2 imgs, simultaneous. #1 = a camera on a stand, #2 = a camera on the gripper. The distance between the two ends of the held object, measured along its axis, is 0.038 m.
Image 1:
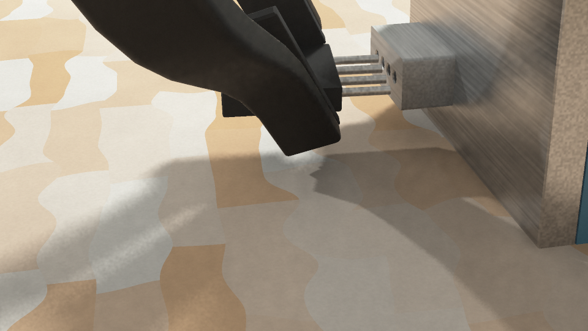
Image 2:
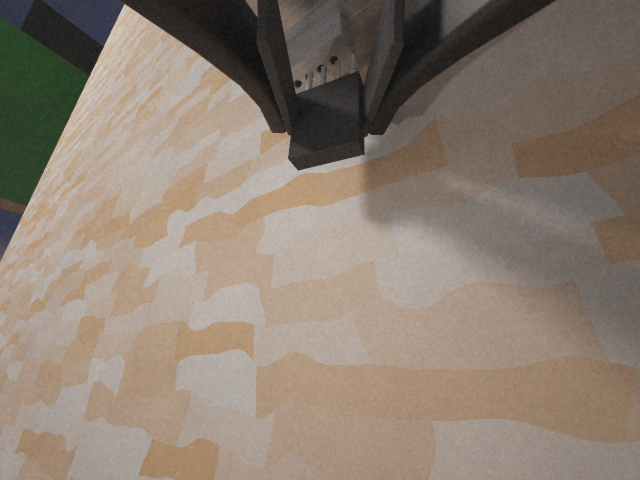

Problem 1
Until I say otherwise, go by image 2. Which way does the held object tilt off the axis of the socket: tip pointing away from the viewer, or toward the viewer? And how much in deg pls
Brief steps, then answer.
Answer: If it were straight, the held object would be seen about 34° from end-on
It's seen about 36° from end-on
Its tail end leans 36 - 34 = 2° away from the viewer, so its tip points toward the viewer
So: toward, 2°
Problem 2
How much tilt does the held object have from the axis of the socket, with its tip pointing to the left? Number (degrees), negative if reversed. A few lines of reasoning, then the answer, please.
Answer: Tip at [330, 65]
30 mm back along its center line: [326, 136]
If it were straight, that would be at [334, 133]
The difference has a component of 7.6 px to the left
At about 3.41 px/mm, that's 7.6 / 3.41 = 2.2 mm
Its tail end leans asin(2.2 / 30) = 4° that way, so its tip points to the right
So: -4
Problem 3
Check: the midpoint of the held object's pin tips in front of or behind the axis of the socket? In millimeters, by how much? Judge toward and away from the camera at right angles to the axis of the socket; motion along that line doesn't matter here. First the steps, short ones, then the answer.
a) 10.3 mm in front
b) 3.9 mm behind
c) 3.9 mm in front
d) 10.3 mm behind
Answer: Image 2: tip at [330, 65], socket at [315, 73]
Image 1: tip at [383, 73], socket at [385, 66]
Let g be the gap along the axis, d the offset away from image 2's camera, and s the offset to the right in image 2
s ≈ 5.4 mm
In image 2 it looks -2.1 mm out along the axis: 0.57 g + 0.82 d - 0.03 s = -2.1
In image 1 it looks 0.5 mm out along the axis: 0.97 g + 0.2 d - 0.16 s = 0.5
Solving: g = 2.2 mm, d = -3.9 mm
So: c
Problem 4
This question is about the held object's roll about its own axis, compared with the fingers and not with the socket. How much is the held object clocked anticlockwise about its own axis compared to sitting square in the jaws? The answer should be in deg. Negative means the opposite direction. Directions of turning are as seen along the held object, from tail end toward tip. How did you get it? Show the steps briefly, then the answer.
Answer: Across its tip, its midline runs from [308, 74] to [355, 56]
Square in the fingers, that would run from [305, 64] to [356, 66]
So it's rolled about 24° anticlockwise
So: 24
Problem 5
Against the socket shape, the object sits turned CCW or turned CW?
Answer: CW
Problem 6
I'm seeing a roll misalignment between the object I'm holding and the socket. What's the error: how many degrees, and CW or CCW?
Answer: 9° CW
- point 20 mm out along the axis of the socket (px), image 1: [303, 73]
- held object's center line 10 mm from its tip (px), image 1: [341, 76]
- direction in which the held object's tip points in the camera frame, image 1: [0.99, -0.06, 0.08]
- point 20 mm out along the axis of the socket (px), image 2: [316, 114]
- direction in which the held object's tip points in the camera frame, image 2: [0.06, -0.93, 0.37]
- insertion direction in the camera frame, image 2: [-0.02, -0.91, 0.41]
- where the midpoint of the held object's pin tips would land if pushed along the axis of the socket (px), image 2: [330, 61]
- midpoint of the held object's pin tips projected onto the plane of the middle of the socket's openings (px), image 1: [393, 73]
